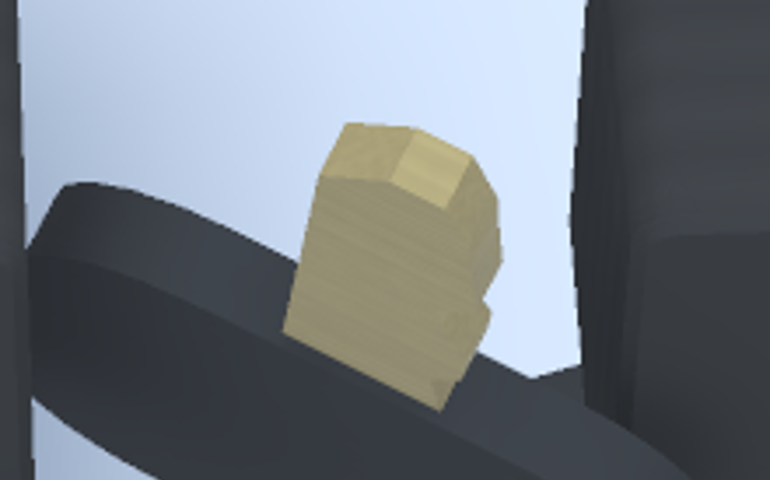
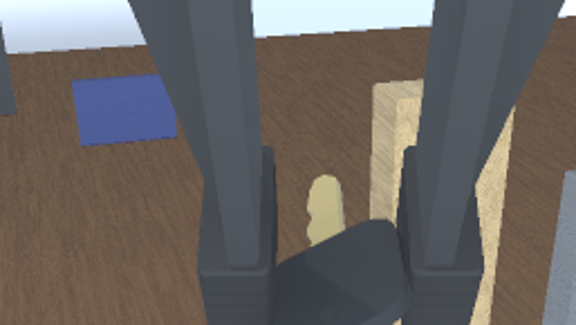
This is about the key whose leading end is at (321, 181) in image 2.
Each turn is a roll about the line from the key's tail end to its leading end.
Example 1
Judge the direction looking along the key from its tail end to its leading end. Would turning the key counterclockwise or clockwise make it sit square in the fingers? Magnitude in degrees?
Clockwise, 29°
